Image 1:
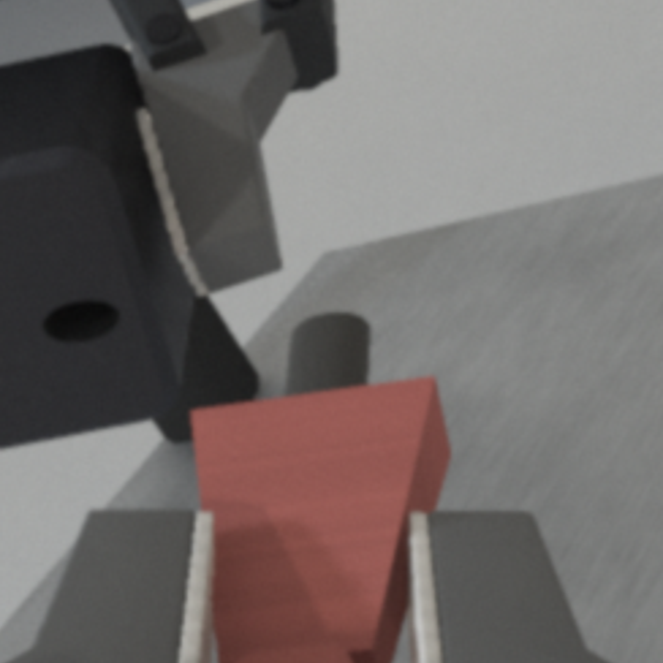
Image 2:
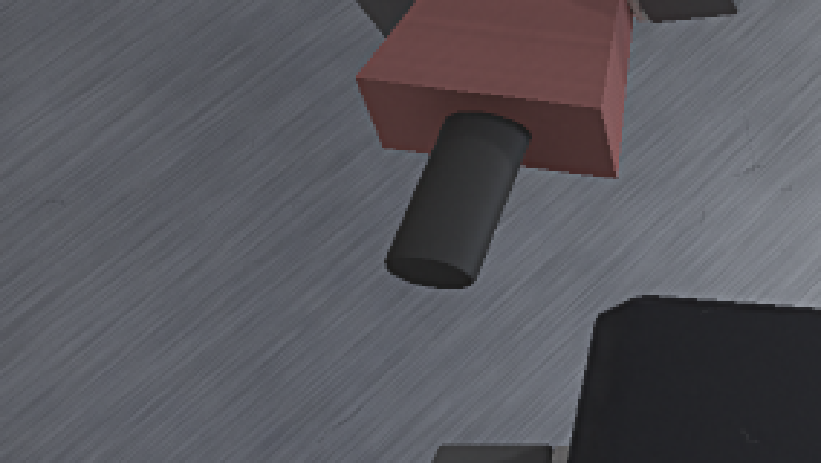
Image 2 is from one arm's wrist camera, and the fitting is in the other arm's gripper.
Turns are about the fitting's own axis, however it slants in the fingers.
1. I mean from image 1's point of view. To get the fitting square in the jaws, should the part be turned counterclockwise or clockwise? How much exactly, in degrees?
clockwise, 13.0°

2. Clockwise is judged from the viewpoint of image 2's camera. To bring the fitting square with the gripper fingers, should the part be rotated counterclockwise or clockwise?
counterclockwise

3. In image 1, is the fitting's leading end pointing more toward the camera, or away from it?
away
